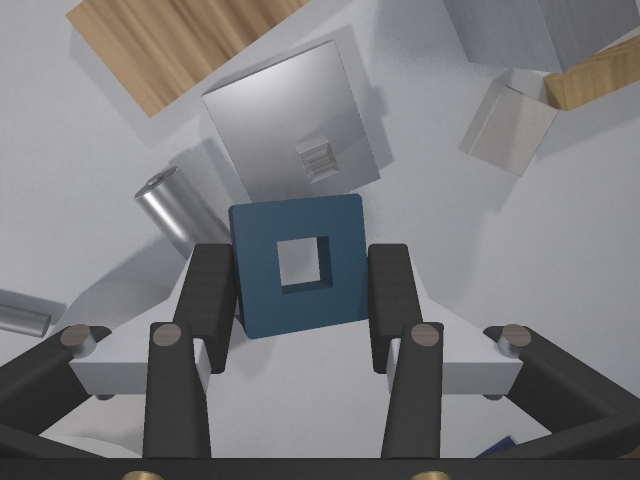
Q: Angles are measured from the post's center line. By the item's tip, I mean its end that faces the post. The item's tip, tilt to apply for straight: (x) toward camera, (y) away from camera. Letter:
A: x
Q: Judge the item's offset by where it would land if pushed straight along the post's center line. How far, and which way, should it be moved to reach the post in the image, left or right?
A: 15 mm right
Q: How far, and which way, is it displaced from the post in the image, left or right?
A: 15 mm left
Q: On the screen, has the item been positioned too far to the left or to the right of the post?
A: It has been positioned too far to the left.
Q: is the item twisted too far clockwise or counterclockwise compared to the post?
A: clockwise
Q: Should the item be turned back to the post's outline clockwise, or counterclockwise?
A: counterclockwise
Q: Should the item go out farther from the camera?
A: No
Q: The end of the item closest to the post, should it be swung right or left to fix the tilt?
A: It should be swung right.
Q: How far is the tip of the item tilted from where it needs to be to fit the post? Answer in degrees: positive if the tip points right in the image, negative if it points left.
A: -14°
